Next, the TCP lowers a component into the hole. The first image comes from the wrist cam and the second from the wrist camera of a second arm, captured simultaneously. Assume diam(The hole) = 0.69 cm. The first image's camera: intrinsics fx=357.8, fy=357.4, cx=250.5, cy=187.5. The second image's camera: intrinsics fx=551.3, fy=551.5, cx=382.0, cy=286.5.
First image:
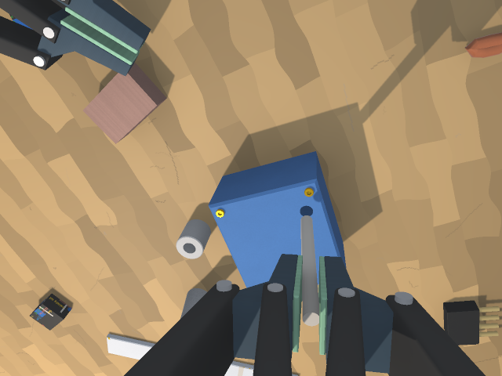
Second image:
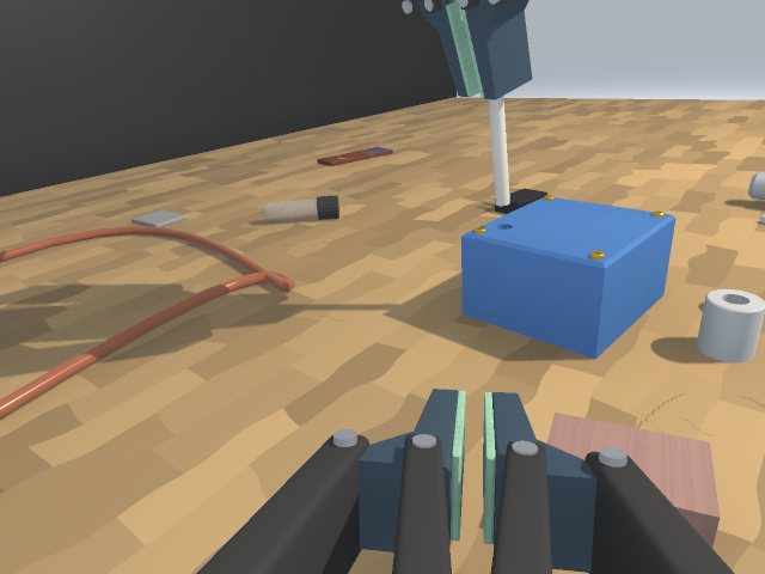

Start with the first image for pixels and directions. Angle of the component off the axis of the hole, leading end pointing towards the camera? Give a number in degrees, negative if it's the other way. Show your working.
If it were straight, the component would be seen about 33° from end-on
It's seen about 29° from end-on
Its rear end leans 33 - 29 = 4° nearer to the camera, so its leading end points further from the camera
Final answer: -4
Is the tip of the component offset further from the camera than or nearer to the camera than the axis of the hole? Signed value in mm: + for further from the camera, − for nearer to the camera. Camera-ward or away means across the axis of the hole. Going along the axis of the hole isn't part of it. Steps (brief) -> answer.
The first image: leading end at [306, 220], hole at [306, 211]
The second image: leading end at [502, 203], hole at [504, 226]
Let g be the gap along the axis, d the offset away from the first image's camera, and s the offset to the right in the first image
s ≈ 0.1 mm
In the first image it looks 4.5 mm out along the axis: 0.53 g + 0.85 d = 4.5
In the second image it looks 9.4 mm out along the axis: 0.95 g + 0.21 d + 0.24 s = 9.4
Solving: g = 10.1 mm, d = -1.0 mm
Final answer: -1.0
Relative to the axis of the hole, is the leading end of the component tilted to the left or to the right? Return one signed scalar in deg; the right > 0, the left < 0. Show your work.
Leading end at [306, 220]
50 mm back along its center line: [309, 285]
If it were straight, that would be at [304, 293]
The difference has a component of 4.9 px to the right
At about 2.72 px/mm, that's 4.9 / 2.72 = 1.8 mm
Its rear end leans asin(1.8 / 50) = 2° that way, so its leading end points to the left
Final answer: -2
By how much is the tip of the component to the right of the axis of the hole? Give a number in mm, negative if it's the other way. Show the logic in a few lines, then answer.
Leading end at [306, 220], hole at [306, 211]
Gap along the axis ≈ 10.0 mm
Pushed straight in, it lands at [306, 209]
Its miss has a component of 0.3 px to the right
Scale that way ≈ 1.94 px/mm
Offset = 0.3 / 1.94 = 0.2 mm
Final answer: 0.2
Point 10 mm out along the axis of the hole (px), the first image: [306, 222]
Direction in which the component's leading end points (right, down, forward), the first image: [0.12, -0.40, 0.91]
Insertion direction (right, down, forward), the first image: [0.15, -0.47, 0.87]
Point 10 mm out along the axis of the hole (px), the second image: [504, 203]
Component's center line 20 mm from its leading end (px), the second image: [499, 155]
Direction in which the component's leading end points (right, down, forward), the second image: [0.15, 0.90, 0.41]
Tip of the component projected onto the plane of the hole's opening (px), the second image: [502, 227]
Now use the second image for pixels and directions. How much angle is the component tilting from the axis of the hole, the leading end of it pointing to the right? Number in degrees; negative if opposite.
5
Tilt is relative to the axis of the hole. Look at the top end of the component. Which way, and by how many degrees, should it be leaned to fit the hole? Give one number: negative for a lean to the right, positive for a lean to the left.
-5°
